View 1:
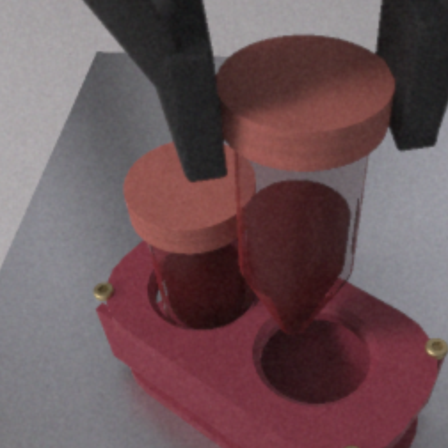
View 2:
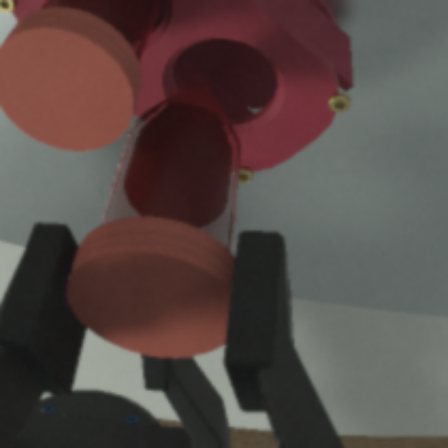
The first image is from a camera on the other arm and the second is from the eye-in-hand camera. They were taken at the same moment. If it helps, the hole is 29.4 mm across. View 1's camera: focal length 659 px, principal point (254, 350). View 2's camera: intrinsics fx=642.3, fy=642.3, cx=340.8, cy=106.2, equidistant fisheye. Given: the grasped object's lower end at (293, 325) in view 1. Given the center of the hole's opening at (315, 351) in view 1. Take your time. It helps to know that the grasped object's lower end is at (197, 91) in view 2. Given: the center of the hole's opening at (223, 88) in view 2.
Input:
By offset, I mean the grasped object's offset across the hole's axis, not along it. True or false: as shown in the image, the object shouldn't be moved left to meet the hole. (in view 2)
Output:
True
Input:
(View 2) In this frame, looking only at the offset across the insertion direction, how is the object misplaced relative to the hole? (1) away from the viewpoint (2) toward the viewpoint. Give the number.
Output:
2
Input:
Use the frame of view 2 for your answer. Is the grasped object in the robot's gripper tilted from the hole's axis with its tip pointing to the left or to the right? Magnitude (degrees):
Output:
Left, 0.6 degrees
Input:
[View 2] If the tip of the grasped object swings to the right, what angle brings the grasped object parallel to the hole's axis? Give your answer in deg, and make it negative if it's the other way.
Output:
0.6
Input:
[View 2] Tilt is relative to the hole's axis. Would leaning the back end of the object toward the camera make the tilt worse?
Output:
Yes
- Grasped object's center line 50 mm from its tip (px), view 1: (300, 165)
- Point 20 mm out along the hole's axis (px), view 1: (318, 305)
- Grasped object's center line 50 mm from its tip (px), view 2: (167, 235)
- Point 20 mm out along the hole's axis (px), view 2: (213, 138)
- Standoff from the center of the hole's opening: 7 mm
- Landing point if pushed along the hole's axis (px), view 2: (201, 75)
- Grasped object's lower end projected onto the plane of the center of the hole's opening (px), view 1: (292, 340)
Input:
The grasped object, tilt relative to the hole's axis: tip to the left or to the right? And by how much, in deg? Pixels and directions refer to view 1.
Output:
Left, 0.9 degrees
